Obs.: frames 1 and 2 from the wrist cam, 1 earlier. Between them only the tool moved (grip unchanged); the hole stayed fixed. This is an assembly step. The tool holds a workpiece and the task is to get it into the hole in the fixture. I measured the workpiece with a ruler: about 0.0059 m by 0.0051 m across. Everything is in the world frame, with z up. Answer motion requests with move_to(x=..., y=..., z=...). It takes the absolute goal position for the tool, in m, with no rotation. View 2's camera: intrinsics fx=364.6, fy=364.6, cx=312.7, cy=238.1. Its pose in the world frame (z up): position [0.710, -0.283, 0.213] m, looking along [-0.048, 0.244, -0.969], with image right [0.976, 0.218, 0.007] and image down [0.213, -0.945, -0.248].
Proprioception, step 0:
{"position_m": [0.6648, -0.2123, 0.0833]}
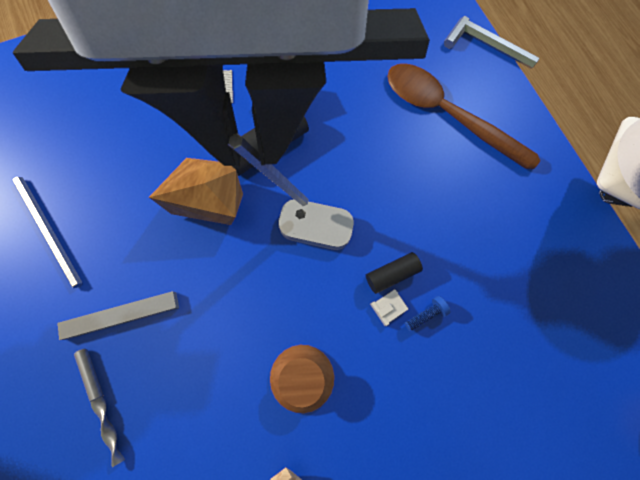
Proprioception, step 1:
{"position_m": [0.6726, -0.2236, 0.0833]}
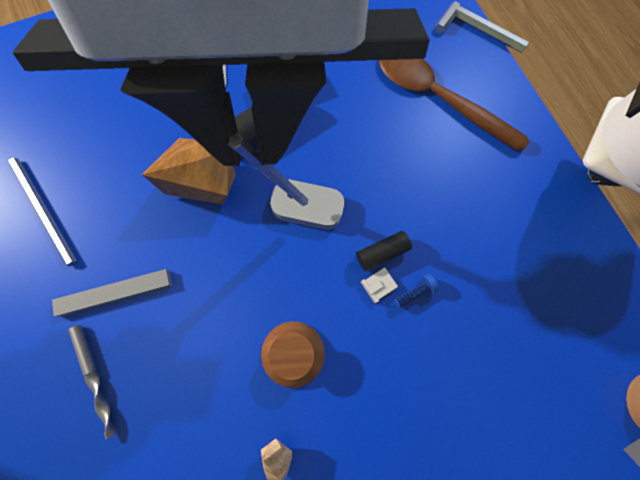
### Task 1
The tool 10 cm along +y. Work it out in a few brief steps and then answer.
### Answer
Now at [0.6726, -0.2236, 0.0833]
Move by [0.0000, 0.1000, 0.0000]
x: 0.6726 + 0.0000 = 0.6726
y: -0.2236 + 0.1000 = -0.1236
z: 0.0833 + 0.0000 = 0.0833
Answer: move_to(x=0.6726, y=-0.1236, z=0.0833)
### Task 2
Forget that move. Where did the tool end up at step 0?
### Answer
[0.6648, -0.2123, 0.0833]
